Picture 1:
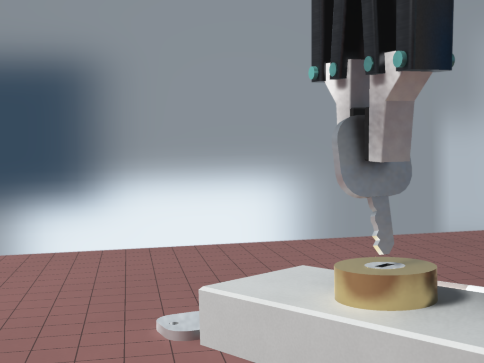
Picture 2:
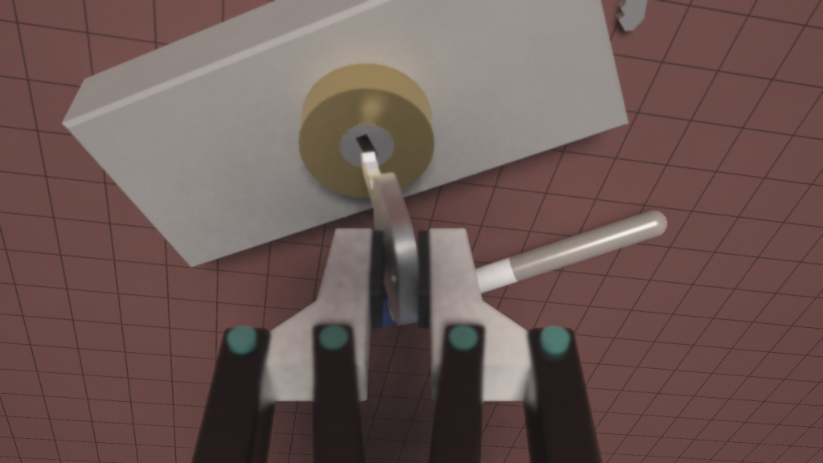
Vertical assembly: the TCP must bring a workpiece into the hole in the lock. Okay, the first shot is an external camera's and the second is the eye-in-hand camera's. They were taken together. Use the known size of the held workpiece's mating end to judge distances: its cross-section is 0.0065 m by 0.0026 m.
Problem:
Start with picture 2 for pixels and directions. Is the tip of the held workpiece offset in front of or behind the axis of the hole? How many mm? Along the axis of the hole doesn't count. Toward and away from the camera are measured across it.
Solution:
0 mm
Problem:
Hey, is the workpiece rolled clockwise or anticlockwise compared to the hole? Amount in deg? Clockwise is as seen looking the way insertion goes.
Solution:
clockwise, 21°
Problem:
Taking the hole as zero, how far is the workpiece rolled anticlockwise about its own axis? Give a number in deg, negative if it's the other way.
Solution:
-21
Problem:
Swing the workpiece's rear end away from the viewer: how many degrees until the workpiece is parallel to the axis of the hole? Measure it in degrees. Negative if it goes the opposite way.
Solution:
1
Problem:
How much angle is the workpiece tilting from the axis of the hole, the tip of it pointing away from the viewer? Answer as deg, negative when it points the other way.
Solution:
1
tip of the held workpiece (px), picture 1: (384, 254)
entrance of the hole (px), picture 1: (384, 265)
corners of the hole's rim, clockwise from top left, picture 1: (374, 266), (387, 263), (394, 264), (382, 267)
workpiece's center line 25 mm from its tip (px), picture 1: (374, 175)
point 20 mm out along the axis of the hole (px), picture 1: (383, 201)
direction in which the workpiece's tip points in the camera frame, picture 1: [0.10, 0.99, -0.11]
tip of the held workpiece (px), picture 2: (366, 155)
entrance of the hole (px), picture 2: (366, 146)
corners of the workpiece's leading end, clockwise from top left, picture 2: (360, 152), (372, 151), (372, 158), (361, 159)
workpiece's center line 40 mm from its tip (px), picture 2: (404, 280)
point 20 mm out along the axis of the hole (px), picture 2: (367, 203)
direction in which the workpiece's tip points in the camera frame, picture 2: [-0.22, -0.67, 0.71]
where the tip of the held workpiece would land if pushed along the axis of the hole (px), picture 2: (366, 146)
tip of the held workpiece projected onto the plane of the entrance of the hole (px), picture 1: (384, 265)
